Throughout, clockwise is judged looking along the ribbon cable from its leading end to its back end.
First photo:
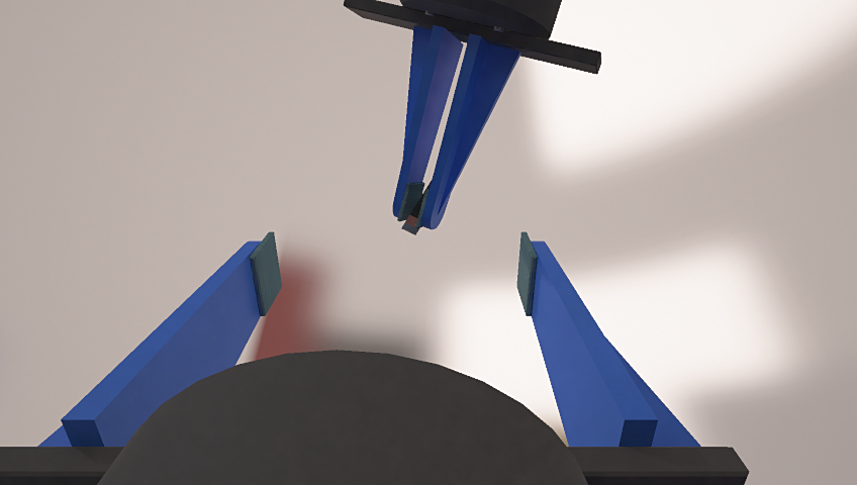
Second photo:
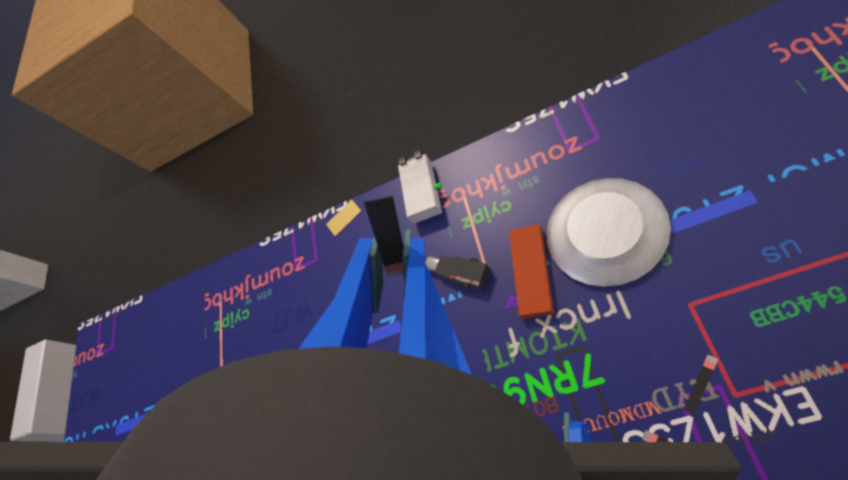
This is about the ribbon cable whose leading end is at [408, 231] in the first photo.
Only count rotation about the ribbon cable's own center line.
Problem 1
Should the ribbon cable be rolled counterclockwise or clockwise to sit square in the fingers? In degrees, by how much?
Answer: 12° counterclockwise

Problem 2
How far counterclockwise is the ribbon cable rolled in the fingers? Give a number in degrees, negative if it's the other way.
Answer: -12
